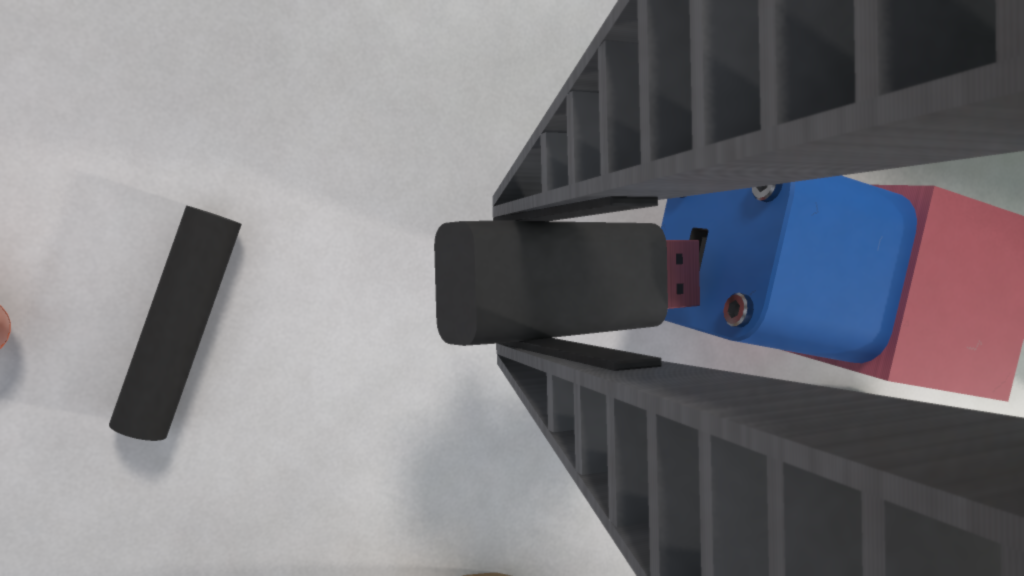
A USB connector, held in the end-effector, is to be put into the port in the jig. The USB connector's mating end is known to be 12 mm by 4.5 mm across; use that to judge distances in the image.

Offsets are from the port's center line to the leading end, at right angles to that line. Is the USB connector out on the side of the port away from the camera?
No
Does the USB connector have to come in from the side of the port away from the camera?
No
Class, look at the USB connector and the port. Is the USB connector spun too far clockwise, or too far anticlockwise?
anticlockwise
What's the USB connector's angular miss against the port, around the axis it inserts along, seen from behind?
8 degrees counterclockwise
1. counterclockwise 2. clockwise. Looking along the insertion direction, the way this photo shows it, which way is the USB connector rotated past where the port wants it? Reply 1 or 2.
1
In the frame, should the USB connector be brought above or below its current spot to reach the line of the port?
Above
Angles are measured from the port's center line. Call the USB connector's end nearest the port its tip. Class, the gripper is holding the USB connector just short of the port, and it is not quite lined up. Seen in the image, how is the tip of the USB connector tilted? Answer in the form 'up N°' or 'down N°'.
up 10°
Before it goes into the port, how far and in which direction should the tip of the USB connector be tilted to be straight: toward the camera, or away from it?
15° toward the camera
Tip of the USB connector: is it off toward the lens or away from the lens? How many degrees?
Away from the lens, 15°
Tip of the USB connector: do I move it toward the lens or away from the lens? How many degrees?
Toward the lens, 15°
